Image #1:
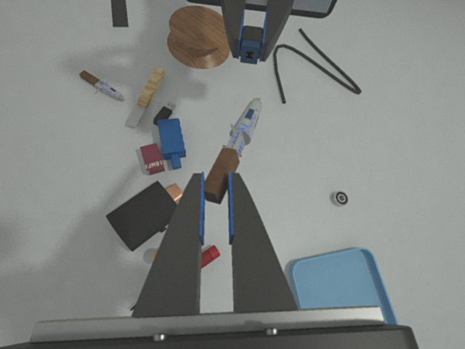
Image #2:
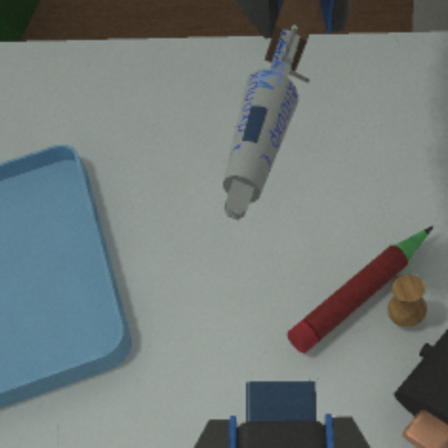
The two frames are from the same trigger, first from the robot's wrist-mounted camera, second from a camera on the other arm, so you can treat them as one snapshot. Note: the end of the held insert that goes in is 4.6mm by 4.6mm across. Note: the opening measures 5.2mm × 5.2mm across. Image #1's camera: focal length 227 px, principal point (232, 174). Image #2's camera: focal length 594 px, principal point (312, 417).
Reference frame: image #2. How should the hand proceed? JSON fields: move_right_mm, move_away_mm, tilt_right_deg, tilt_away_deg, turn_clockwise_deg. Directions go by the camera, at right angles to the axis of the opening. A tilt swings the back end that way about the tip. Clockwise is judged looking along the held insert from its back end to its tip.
{"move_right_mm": 9.3, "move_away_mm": -2.8, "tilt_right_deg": -15, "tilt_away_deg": 1, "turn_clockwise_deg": 17}
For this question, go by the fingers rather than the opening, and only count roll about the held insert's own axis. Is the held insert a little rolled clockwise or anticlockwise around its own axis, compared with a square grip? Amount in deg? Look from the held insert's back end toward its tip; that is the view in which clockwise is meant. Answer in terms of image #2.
Hard to tell from this view: probably between 12 degrees anticlockwise and 49 degrees anticlockwise. I'd look again from closer, or from another side.
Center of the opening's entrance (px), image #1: (249, 55)
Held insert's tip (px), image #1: (258, 99)
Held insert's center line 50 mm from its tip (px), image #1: (228, 161)
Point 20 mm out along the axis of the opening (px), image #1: (246, 73)
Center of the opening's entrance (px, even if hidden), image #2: (281, 392)
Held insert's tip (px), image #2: (233, 215)
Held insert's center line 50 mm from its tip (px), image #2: (289, 37)
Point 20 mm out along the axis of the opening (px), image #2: (279, 296)
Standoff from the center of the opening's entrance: 40.2 mm
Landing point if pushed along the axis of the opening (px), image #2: (231, 397)
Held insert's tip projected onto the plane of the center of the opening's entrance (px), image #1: (262, 60)
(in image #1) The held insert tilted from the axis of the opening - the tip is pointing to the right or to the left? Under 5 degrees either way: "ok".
Right
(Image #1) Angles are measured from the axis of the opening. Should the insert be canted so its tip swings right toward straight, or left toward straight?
Left
